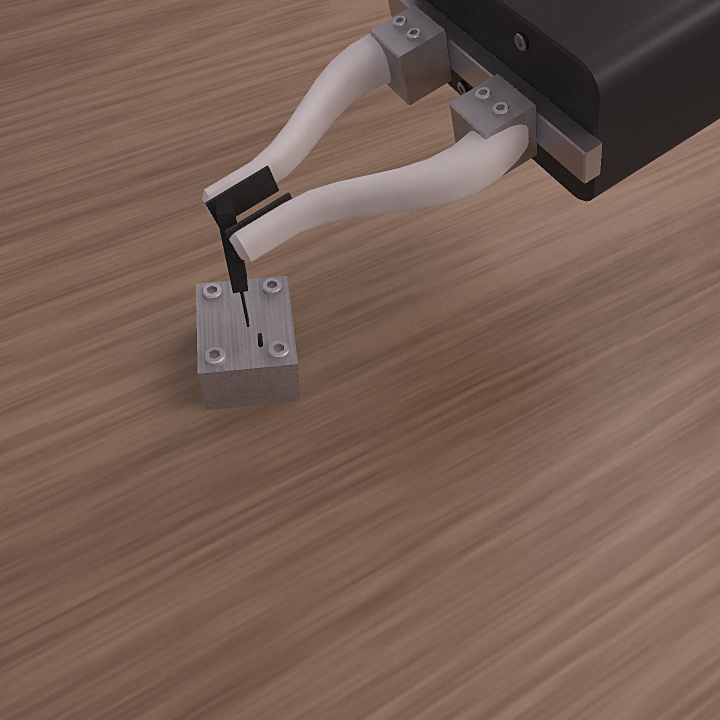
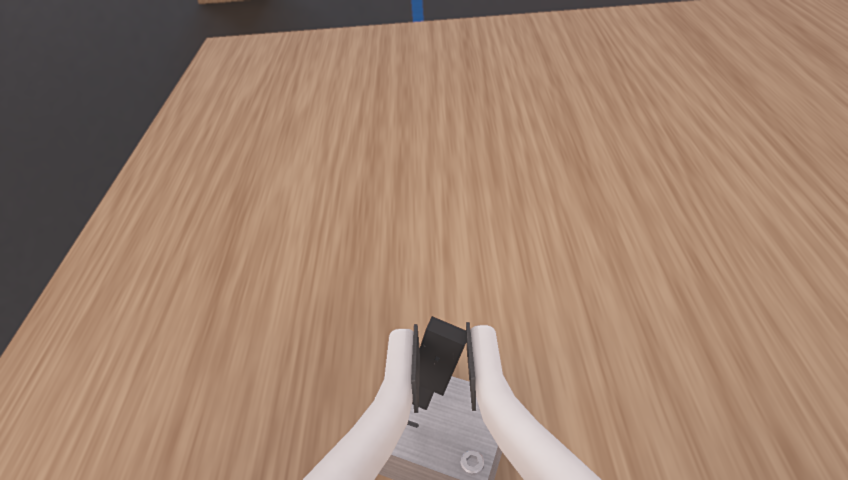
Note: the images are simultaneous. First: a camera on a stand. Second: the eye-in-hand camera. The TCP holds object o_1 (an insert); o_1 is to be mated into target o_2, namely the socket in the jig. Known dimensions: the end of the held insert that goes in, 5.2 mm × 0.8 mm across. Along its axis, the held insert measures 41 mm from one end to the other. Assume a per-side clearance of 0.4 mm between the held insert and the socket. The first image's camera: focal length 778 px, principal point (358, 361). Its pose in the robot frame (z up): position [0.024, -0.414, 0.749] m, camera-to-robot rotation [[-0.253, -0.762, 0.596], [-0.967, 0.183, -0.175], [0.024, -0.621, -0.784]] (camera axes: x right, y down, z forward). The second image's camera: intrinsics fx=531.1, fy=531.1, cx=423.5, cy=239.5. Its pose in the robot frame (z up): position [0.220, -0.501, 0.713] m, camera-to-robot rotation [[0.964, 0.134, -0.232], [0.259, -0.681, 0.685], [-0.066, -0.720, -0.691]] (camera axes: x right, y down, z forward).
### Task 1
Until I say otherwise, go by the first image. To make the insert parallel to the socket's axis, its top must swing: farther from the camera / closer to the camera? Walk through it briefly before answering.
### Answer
Bottom at (247, 322)
30 mm back along its center line: (231, 238)
If it were straight, that would be at (238, 253)
The difference has a component of 17.5 px farther from the camera
At about 2.39 px/mm, that's 17.5 / 2.39 = 7.3 mm
Its top leans asin(7.3 / 30) = 14° that way, so its bottom points closer to the camera
Answer: closer
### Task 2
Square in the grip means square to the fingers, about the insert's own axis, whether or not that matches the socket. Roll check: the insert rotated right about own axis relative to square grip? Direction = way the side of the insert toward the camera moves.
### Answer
no
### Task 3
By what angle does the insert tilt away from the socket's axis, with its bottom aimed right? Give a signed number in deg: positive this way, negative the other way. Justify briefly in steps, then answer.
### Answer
Bottom at (247, 322)
30 mm back along its center line: (231, 238)
If it were straight, that would be at (238, 253)
The difference has a component of 6.0 px left
At about 3.51 px/mm, that's 6.0 / 3.51 = 1.7 mm
Its top leans asin(1.7 / 30) = 3° that way, so its bottom points right
Answer: 3
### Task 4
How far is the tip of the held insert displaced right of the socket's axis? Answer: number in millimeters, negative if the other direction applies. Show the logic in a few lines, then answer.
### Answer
Bottom at (247, 322), socket at (260, 340)
Gap along the axis ≈ 6.3 mm
Pushed straight in, it lands at (249, 335)
Its miss has a component of 10.0 px left
Scale that way ≈ 3.15 px/mm
Offset = 10.0 / 3.15 = 3.2 mm
Answer: -3.2
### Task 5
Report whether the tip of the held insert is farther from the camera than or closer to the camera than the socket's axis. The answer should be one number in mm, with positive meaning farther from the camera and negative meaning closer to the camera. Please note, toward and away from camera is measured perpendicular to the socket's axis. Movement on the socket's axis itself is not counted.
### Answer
2.4
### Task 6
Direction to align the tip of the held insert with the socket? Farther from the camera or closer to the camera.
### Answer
closer
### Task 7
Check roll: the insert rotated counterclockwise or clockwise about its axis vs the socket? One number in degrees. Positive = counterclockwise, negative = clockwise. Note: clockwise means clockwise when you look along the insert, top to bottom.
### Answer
1
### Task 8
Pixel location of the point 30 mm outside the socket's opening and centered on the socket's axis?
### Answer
(252, 273)
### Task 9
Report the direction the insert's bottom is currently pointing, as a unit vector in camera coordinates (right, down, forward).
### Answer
[0.08, 0.78, 0.62]
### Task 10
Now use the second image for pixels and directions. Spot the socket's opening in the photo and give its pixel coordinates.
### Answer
(410, 423)
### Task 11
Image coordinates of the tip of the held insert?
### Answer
(419, 406)
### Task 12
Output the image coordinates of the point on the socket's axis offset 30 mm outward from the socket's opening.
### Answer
(400, 370)
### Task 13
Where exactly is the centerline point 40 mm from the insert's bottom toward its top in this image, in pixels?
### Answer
(447, 332)
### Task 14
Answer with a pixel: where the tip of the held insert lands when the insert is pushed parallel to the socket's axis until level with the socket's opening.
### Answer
(420, 416)
